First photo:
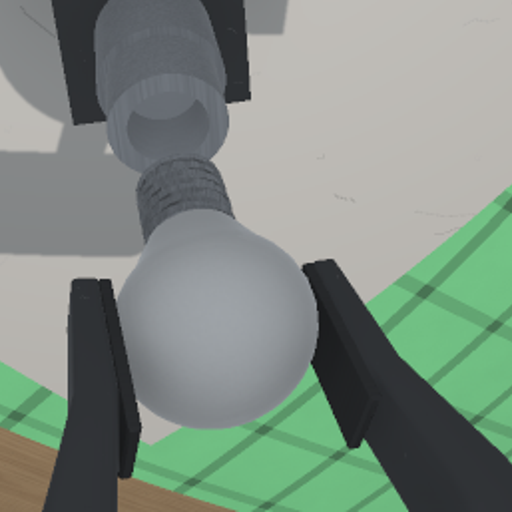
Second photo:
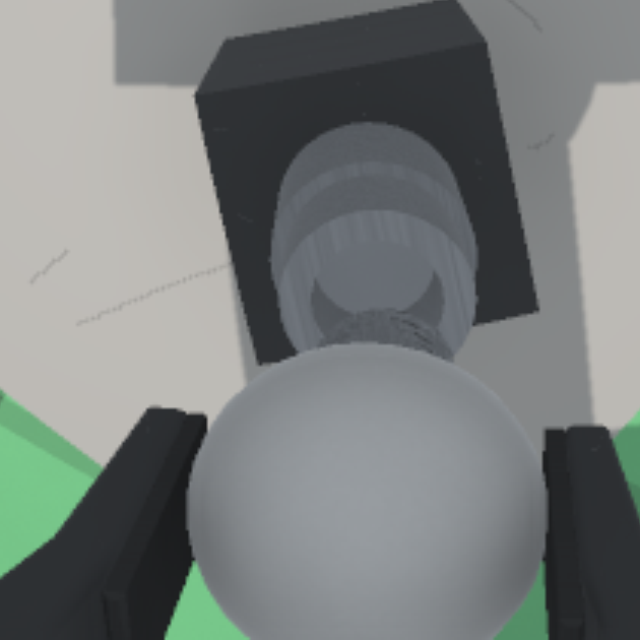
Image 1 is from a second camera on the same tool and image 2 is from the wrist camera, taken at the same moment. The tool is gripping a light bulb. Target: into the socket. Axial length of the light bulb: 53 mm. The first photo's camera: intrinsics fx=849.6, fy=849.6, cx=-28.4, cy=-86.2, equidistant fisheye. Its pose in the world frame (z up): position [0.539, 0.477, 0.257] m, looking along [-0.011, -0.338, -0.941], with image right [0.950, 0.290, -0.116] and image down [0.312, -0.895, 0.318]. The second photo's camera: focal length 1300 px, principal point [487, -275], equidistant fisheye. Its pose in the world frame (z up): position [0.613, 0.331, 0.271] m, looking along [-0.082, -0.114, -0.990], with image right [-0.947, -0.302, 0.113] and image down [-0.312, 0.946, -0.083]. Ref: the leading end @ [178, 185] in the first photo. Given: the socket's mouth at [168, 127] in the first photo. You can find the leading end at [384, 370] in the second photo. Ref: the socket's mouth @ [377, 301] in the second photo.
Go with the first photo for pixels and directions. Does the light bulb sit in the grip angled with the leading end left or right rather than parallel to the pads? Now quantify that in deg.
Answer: Right, 2 degrees
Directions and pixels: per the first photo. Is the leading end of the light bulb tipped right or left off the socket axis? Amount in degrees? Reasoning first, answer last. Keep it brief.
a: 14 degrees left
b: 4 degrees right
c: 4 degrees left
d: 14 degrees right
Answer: Leading end at [178, 185]
50 mm back along its center line: [229, 392]
If it were straight, that would be at [205, 386]
The difference has a component of 23.6 px right
At about 6.94 px/mm, that's 23.6 / 6.94 = 3.4 mm
Its back end leans asin(3.4 / 50) = 4° that way, so its leading end points left
Final answer: c
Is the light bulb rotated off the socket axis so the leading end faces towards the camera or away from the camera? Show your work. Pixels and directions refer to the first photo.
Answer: If it were straight, the light bulb would be seen about 37° from end-on
It's seen about 40° from end-on
Its back end leans 40 - 37 = 3° away from the camera, so its leading end points towards the camera
Final answer: Towards
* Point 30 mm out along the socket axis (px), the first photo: [181, 215]
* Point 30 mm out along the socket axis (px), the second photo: [386, 392]
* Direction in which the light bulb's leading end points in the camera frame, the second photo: [-0.03, 0.12, 0.99]
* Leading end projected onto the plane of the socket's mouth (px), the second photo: [377, 307]
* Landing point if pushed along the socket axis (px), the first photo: [168, 124]
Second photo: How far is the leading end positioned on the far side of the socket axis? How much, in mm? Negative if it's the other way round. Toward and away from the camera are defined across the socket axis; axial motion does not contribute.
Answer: 0.8
